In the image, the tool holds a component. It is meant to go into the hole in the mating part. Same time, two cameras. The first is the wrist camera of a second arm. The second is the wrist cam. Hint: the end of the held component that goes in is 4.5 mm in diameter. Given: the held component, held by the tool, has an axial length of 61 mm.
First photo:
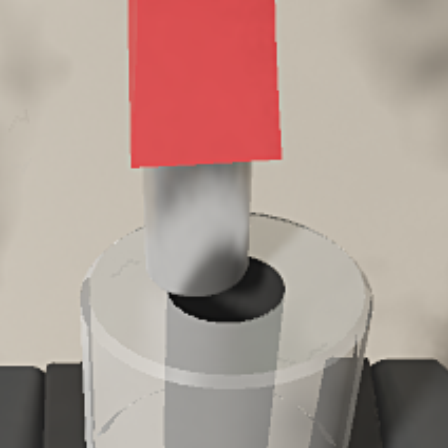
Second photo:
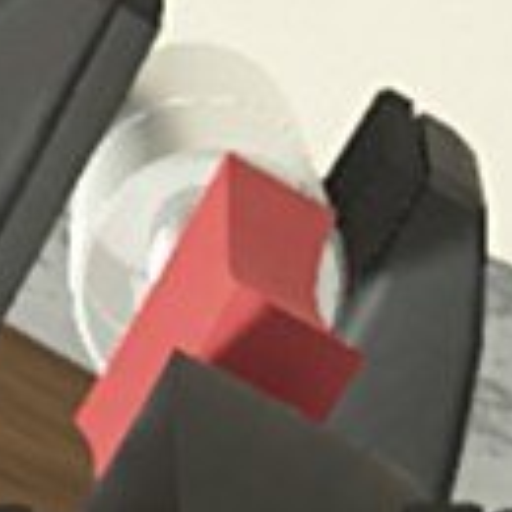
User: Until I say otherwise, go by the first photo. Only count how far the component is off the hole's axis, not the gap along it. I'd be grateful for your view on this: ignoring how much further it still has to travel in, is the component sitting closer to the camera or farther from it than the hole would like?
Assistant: farther
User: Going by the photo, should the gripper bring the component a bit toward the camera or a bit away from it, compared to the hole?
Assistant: A bit toward the camera, 1 mm.
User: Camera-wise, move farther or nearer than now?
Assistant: Nearer
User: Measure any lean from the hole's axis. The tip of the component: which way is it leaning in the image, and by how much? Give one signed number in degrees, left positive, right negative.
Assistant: -2°
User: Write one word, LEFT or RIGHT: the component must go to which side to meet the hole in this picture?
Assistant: RIGHT
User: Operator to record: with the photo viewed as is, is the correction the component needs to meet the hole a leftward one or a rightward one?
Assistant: Rightward
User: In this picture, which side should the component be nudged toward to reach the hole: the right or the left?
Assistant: It should be nudged toward the right.
